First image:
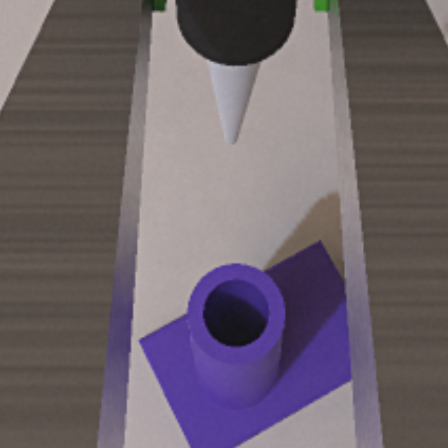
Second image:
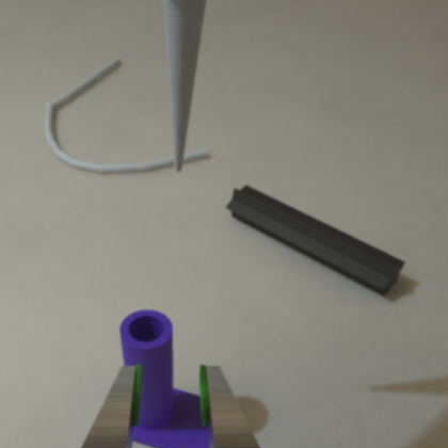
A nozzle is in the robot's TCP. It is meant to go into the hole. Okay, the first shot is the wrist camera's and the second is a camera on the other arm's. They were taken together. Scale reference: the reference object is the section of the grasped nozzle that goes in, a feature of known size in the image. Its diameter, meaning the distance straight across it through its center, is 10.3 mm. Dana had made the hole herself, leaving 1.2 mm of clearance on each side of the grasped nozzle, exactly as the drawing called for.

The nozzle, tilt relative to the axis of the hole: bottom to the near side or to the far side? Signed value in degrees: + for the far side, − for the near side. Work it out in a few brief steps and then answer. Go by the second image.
Bottom at [178, 169]
30 mm back along its center line: [182, 55]
If it were straight, that would be at [178, 55]
The difference has a component of 0.2 px to the far side
At about 1.78 px/mm, that's 0.2 / 1.78 = 0.1 mm
Its top leans asin(0.1 / 30) = 0° that way
So: 0
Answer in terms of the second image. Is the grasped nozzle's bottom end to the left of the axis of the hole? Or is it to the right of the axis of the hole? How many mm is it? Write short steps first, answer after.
Bottom at [178, 169], hole at [146, 328]
Gap along the axis ≈ 55.2 mm
Pushed straight in, it lands at [177, 306]
Its miss has a component of 32.2 px right
Scale that way ≈ 2.74 px/mm
Offset = 32.2 / 2.74 = 11.8 mm
So: Right, 11.8 mm
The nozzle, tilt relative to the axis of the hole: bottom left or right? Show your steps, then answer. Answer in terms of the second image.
Bottom at [178, 169]
30 mm back along its center line: [182, 55]
If it were straight, that would be at [178, 55]
The difference has a component of 4.5 px right
At about 4.12 px/mm, that's 4.5 / 4.12 = 1.1 mm
Its top leans asin(1.1 / 30) = 2° that way, so its bottom points left
So: Left
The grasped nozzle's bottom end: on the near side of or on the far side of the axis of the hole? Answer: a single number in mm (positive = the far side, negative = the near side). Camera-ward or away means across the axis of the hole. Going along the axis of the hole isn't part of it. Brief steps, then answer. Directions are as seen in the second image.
The second image: bottom at [178, 169], hole at [146, 328]
The first image: bottom at [231, 138], hole at [236, 312]
Let g be the gap along the axis, d the offset away from the second image's camera, and s the offset to the right in the second image
s ≈ 11.7 mm
In the second image it looks 44.8 mm out along the axis: 0.68 g + 0.73 d - 0.03 s = 44.8
In the first image it looks -0.5 mm across the axis (right is positive): -0.77 d + 0.64 s = -0.5
Solving: g = 55.3 mm, d = 10.4 mm
So: 10.4
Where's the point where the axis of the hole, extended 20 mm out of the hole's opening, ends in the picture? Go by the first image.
[235, 288]
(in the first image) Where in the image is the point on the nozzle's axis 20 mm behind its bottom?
[232, 89]
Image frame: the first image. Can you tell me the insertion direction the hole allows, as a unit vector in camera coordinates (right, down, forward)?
[0.00, 0.49, 0.87]
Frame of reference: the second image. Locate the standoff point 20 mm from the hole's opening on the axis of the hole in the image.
[143, 287]
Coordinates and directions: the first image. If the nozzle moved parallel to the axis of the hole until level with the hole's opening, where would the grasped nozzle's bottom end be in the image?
[232, 232]
